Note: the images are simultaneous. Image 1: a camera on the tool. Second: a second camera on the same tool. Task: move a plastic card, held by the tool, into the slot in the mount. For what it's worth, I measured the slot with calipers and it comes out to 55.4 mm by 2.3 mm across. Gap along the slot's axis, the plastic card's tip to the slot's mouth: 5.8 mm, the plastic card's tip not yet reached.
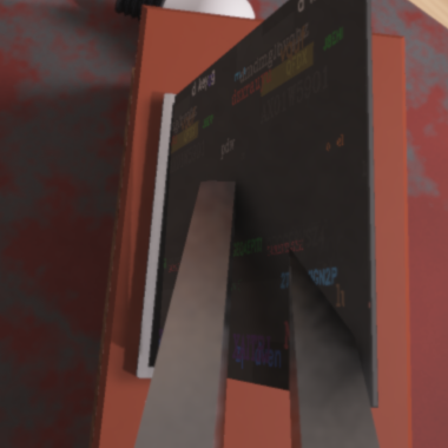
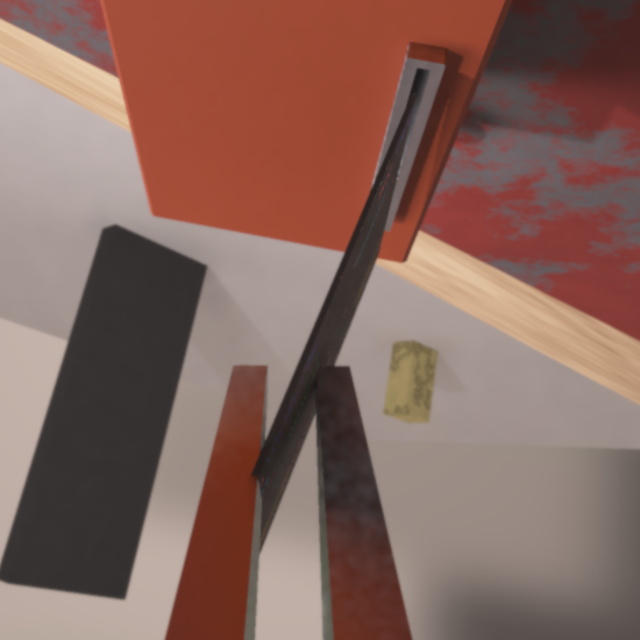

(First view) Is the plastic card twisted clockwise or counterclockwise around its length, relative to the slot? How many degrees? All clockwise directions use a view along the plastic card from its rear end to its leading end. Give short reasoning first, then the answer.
Across its leading end, its midline runs from (160, 356) to (176, 102)
Matched to the slot, that would run from (155, 356) to (180, 103)
So it's rolled about 2° counterclockwise
Final answer: 2° counterclockwise
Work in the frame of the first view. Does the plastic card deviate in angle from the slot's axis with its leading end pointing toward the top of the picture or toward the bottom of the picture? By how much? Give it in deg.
3° up
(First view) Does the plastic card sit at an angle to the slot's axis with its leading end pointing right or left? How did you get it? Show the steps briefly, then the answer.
Leading end at (168, 223)
50 mm back along its center line: (256, 191)
If it were straight, that would be at (194, 170)
The difference has a component of 64.0 px right
At about 6.55 px/mm, that's 64.0 / 6.55 = 9.8 mm
Its rear end leans asin(9.8 / 50) = 11° that way, so its leading end points left
Final answer: Left
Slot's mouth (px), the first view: (166, 227)
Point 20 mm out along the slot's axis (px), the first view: (174, 211)
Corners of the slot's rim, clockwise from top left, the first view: (172, 102), (182, 103), (159, 367), (147, 366)
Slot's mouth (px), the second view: (396, 159)
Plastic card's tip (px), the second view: (393, 185)
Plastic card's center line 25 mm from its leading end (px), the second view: (347, 296)
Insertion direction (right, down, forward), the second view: [0.18, -0.87, 0.46]
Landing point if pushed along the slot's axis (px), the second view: (396, 159)
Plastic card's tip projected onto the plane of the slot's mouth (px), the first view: (166, 227)
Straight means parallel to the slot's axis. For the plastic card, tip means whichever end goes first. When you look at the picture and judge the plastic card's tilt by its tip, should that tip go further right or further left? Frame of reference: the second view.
The tip should go further left.
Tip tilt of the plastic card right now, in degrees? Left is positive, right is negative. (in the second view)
-11°
